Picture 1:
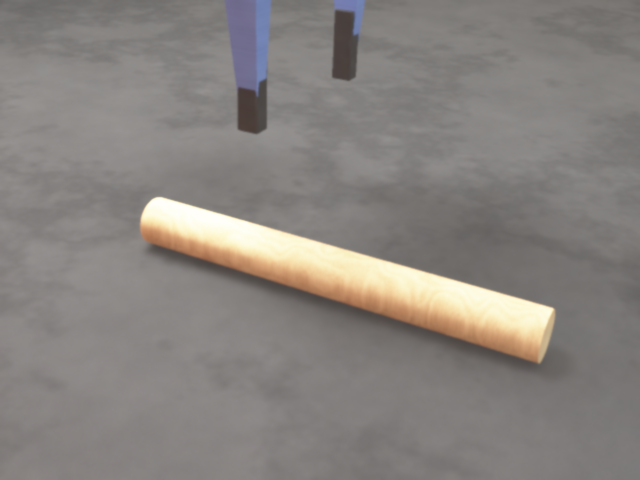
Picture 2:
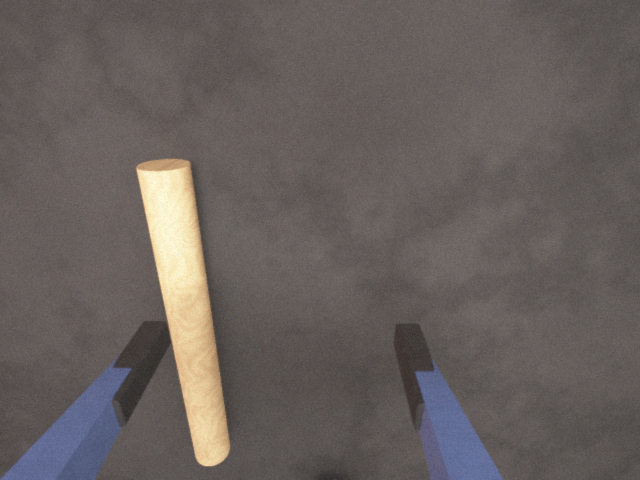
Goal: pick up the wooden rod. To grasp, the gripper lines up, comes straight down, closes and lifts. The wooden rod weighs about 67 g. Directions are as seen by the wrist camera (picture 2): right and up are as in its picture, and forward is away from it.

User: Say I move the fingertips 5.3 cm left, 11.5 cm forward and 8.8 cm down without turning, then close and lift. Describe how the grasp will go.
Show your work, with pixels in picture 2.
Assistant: Open fingertips: (160, 412) and (289, 414)
Their height above the table: 0.9 cm
Way in: clear.
The fingers overlap it by 1.7 cm from their tips.
Width at the pads: 2.5 cm
Once gripped, the pads press on it head-on.
Weight: about 67 g
Center of mass: (193, 335), 7.6 cm horizontally from the middle of where it's gripped
The pads can hold that.
Answer: It's held firmly, and lifts cleanly.
